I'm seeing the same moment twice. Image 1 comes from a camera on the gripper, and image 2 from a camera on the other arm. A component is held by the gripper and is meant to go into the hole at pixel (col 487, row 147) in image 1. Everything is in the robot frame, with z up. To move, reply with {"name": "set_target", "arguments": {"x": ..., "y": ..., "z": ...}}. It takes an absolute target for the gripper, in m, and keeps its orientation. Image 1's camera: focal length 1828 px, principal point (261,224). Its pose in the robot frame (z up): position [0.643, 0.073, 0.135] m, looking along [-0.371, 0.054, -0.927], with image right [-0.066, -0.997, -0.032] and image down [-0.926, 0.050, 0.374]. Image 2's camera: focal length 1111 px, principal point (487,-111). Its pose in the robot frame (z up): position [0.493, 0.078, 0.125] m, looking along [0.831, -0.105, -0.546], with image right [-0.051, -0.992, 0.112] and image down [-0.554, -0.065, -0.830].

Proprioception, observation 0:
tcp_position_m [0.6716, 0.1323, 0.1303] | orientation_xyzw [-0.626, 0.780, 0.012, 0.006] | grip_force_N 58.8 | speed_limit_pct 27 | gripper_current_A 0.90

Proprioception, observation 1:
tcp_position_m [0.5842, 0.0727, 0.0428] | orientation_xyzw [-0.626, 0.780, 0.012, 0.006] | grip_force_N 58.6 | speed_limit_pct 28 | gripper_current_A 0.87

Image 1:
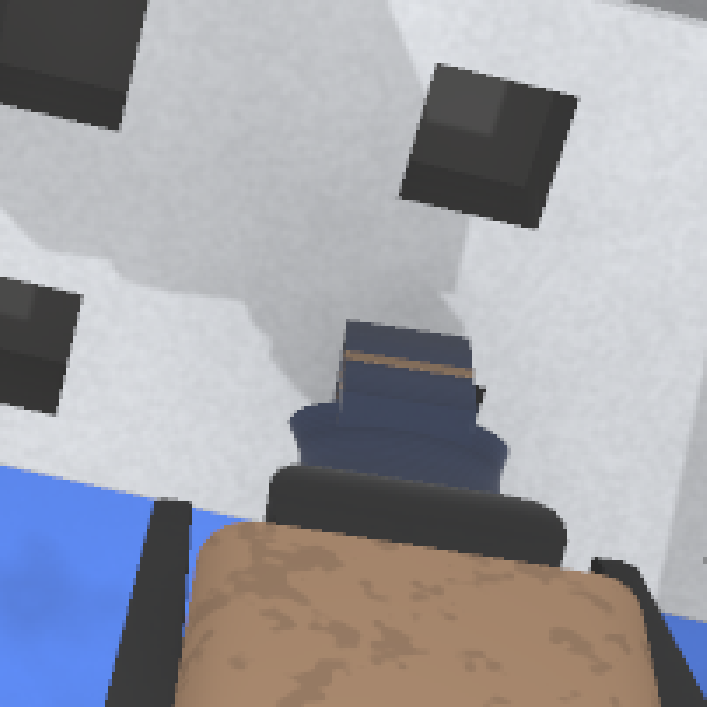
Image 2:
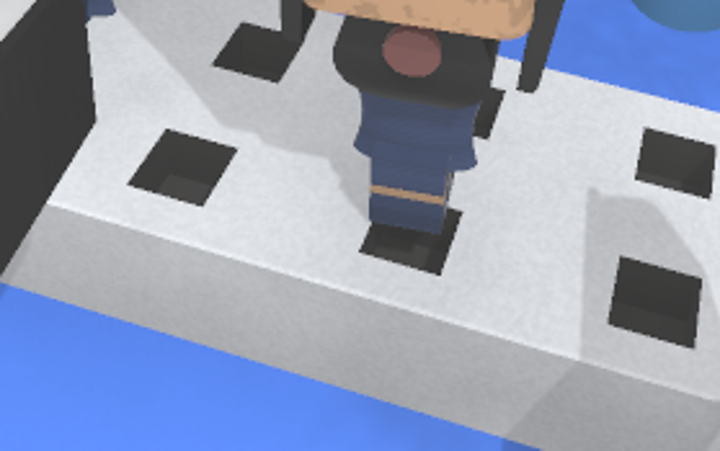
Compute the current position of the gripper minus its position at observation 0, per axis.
[-0.0874, -0.0596, -0.0875]
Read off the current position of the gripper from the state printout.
[0.5842, 0.0727, 0.0428]
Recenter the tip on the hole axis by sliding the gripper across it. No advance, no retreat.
{"name": "set_target", "arguments": {"x": 0.6011, "y": 0.0661, "z": 0.0428}}
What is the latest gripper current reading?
0.87 A
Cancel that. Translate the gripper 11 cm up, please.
{"name": "set_target", "arguments": {"x": 0.5842, "y": 0.0727, "z": 0.1528}}
